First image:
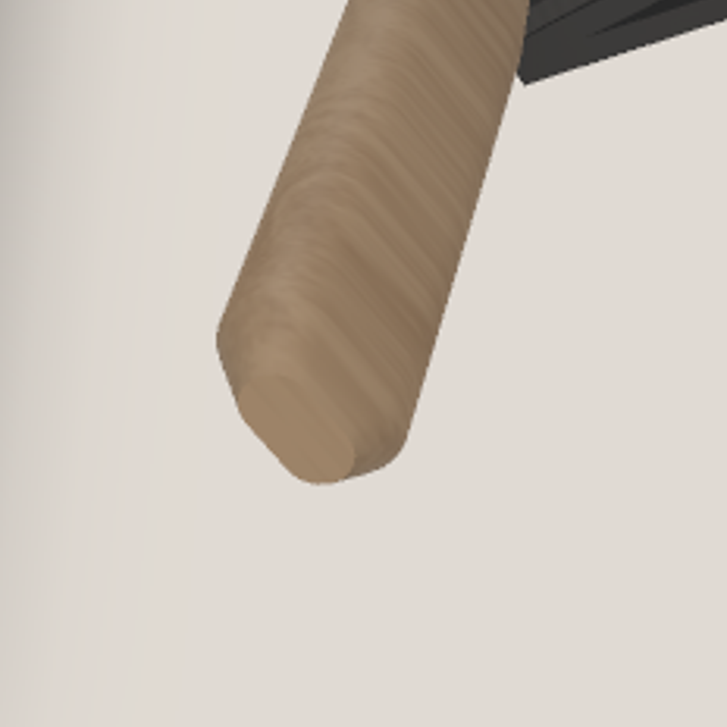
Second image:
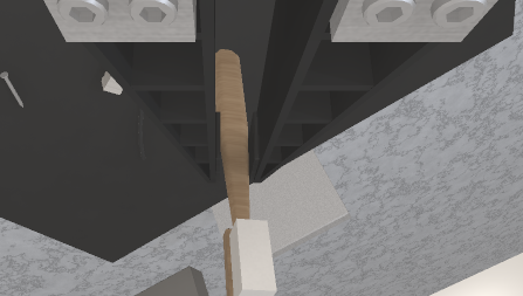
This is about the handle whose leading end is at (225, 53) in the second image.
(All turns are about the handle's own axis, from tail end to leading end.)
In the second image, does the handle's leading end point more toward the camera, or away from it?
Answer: away

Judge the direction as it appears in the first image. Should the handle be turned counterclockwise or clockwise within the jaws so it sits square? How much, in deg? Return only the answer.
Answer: clockwise, 11 deg

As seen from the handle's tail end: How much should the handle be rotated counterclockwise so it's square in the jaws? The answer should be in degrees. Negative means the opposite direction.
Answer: 11

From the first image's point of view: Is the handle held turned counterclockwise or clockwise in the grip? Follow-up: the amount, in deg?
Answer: counterclockwise, 11 deg
